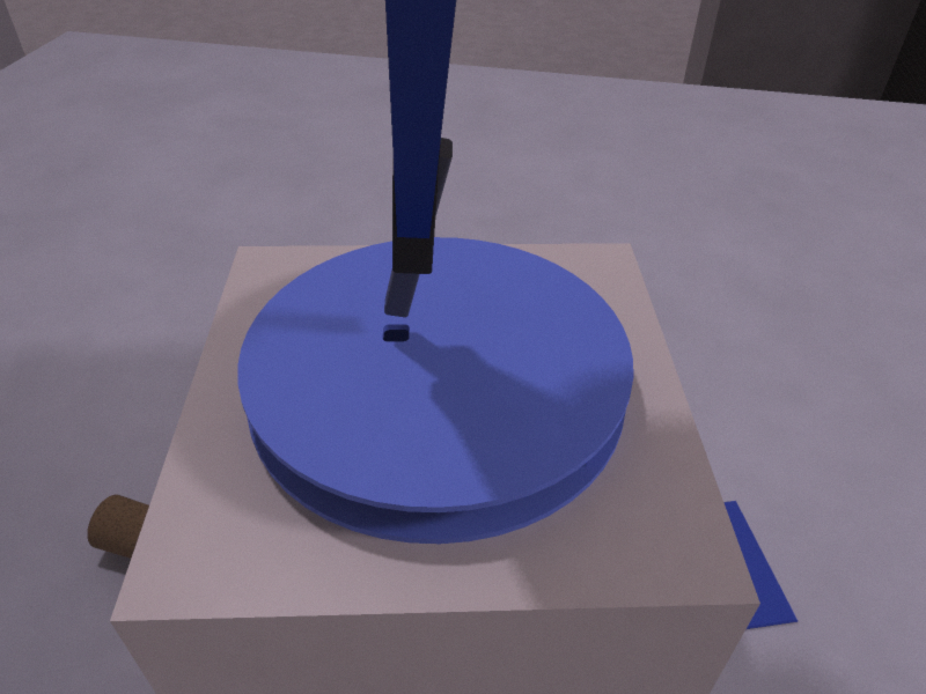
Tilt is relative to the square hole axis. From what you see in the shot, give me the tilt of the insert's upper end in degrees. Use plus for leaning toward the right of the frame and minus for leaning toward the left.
11.5°

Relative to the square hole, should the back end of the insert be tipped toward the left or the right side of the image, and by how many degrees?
Toward the left side, 11.5 degrees

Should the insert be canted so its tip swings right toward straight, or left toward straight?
Right

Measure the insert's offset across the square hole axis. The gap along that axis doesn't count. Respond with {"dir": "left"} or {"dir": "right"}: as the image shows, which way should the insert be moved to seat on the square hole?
{"dir": "left"}

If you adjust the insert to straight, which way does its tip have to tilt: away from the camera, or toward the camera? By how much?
Toward the camera, 11.9 degrees

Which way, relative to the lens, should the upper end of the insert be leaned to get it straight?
Away from the lens
